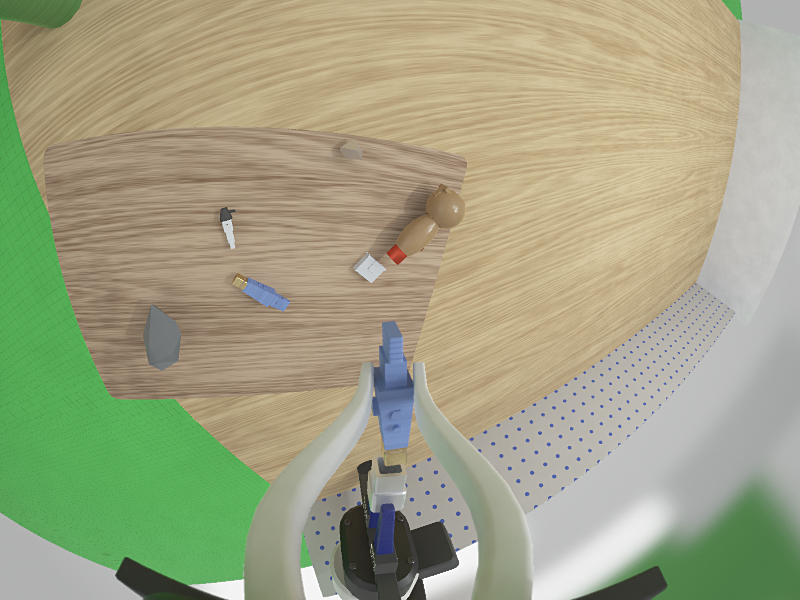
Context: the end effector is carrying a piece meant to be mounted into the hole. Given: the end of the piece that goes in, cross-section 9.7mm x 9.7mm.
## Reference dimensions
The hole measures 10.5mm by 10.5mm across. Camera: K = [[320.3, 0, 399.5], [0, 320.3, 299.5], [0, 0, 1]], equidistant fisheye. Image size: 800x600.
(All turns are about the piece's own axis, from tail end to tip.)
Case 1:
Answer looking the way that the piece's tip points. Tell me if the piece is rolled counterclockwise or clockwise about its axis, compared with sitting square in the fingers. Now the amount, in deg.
12° counterclockwise
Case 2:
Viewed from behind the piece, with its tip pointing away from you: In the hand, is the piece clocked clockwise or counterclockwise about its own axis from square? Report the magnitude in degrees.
12° counterclockwise
